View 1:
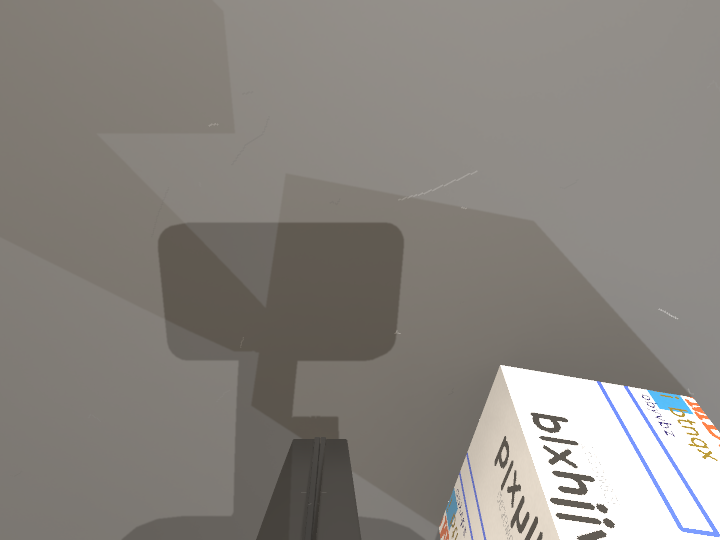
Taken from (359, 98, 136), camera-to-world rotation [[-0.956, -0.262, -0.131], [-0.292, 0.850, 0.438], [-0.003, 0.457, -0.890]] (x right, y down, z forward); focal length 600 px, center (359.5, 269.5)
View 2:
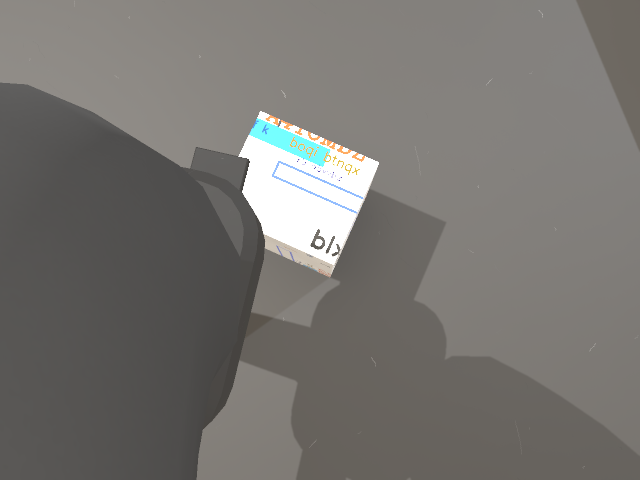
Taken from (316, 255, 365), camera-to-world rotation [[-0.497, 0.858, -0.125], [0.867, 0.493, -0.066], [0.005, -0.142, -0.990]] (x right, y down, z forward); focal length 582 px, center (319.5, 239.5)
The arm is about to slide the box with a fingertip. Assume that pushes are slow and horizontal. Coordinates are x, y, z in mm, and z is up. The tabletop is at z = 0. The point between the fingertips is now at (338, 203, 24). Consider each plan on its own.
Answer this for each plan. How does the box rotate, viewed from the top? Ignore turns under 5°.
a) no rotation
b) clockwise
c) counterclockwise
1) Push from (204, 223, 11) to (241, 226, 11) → b
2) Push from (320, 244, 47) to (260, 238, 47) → c
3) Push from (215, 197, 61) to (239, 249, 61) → b
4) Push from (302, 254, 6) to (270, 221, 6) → c
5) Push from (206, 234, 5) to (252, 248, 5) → b
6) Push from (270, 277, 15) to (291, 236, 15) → b
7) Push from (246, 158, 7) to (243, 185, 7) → b
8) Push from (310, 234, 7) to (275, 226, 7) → c
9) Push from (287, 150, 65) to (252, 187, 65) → b
